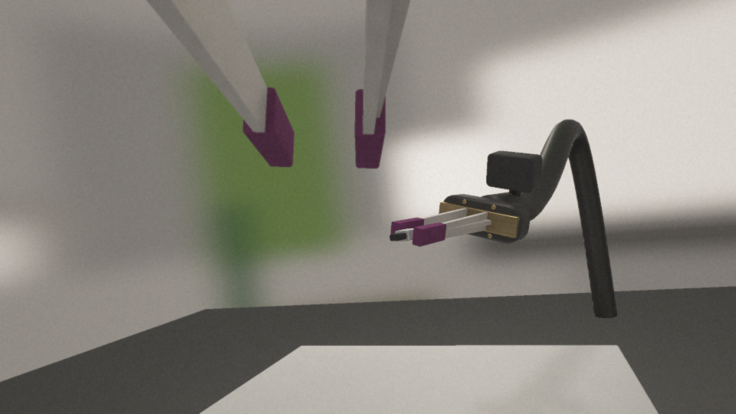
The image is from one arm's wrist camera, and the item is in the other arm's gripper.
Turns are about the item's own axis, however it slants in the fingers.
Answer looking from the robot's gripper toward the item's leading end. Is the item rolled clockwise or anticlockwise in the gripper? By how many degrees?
16° clockwise
